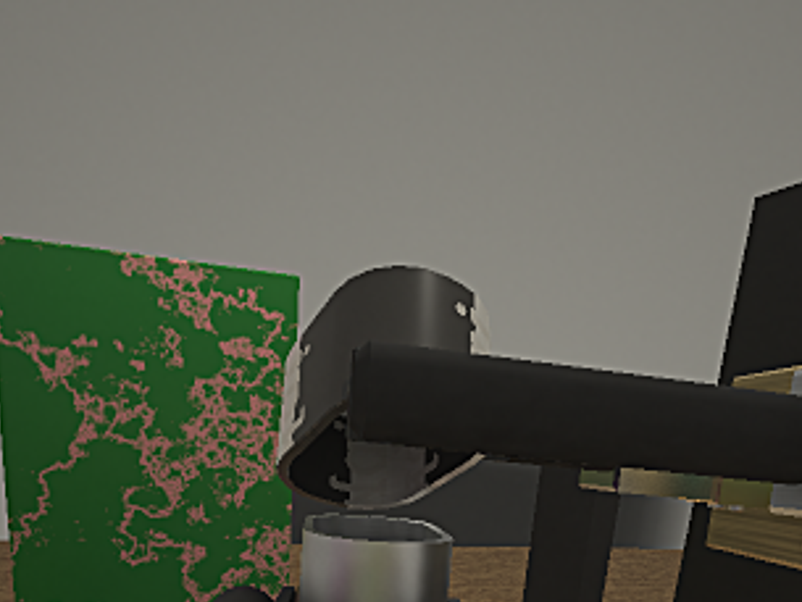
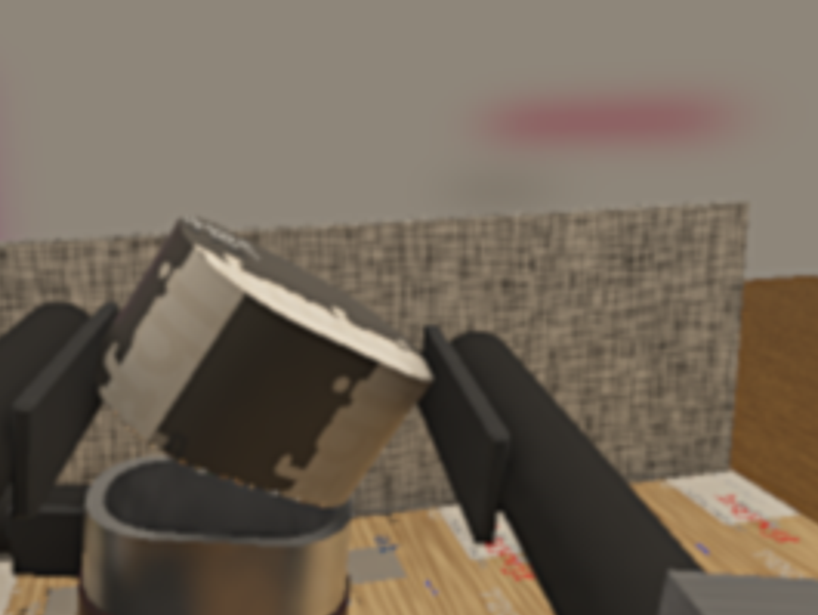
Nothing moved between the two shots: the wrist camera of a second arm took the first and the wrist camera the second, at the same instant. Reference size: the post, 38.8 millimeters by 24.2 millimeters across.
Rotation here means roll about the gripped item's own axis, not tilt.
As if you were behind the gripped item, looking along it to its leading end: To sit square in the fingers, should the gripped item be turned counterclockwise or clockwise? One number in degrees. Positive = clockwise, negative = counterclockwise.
24

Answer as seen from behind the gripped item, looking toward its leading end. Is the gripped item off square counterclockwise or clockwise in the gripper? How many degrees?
Counterclockwise, 24 degrees

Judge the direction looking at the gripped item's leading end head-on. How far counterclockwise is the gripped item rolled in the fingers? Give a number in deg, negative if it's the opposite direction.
-24

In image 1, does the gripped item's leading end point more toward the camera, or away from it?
Toward

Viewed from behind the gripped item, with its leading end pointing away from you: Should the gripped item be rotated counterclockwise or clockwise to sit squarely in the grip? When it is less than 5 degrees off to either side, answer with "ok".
Clockwise
